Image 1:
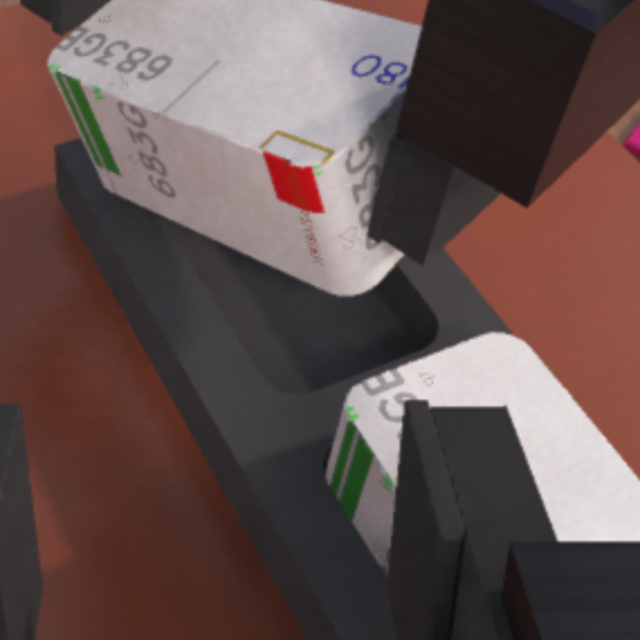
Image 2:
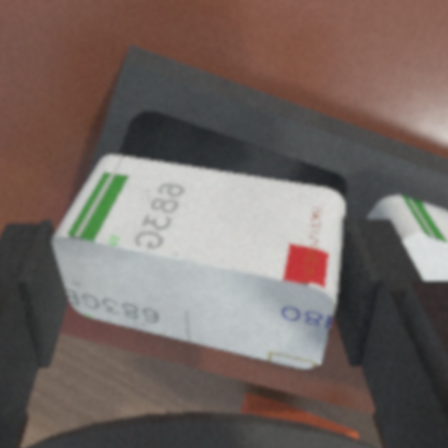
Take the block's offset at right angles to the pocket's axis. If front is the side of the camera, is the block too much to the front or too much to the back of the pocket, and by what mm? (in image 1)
Too much to the back, 2.2 mm.
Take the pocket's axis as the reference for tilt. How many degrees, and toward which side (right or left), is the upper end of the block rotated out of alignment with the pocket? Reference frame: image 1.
19.3° to the left
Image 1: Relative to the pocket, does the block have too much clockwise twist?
No.
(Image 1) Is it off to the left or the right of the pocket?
left
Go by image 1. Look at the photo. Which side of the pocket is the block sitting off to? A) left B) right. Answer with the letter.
A
